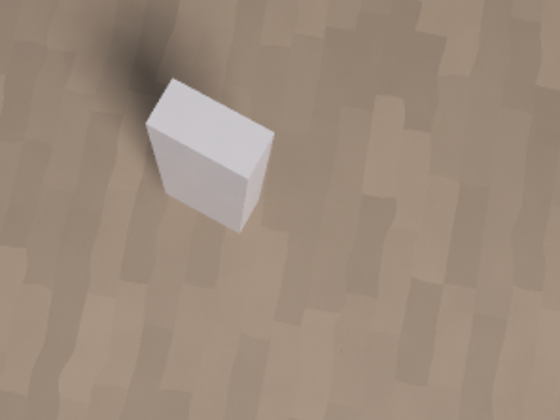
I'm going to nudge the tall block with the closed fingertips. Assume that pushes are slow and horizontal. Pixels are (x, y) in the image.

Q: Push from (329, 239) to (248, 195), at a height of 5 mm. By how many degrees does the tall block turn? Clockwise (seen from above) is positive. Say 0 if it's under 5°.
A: -11
